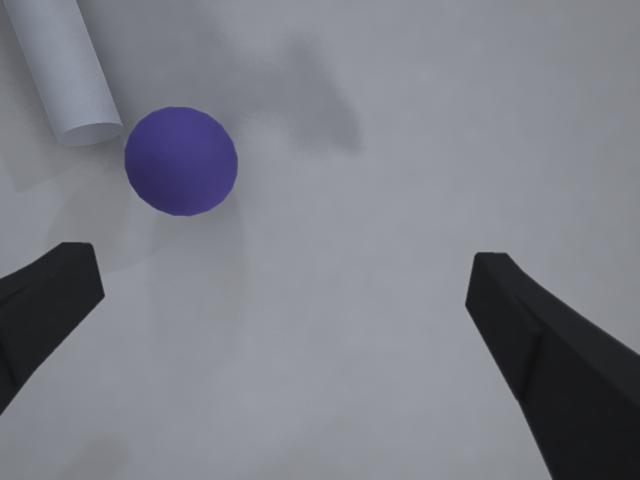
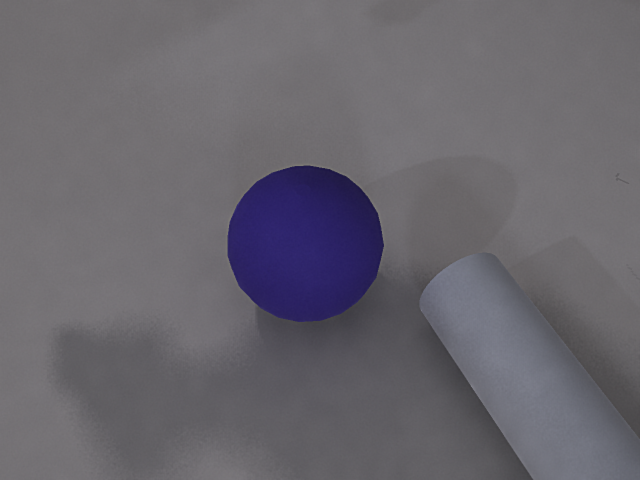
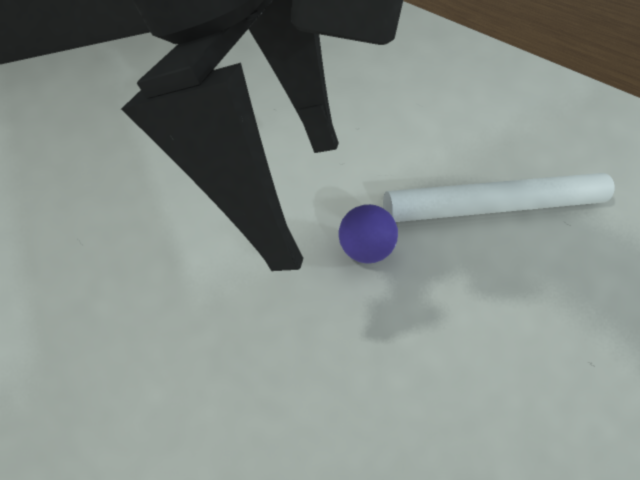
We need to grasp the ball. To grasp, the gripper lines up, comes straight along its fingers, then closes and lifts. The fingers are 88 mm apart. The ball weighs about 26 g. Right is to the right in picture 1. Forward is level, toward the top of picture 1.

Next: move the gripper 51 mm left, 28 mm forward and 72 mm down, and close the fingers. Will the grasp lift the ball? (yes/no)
yes
